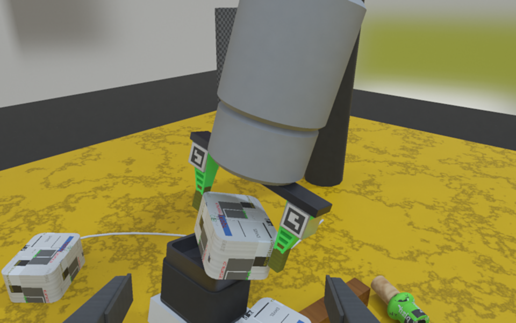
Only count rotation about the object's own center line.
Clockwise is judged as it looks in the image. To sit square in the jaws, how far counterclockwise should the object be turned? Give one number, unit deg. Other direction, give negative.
31
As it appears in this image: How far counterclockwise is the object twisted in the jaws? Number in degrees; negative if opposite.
-31
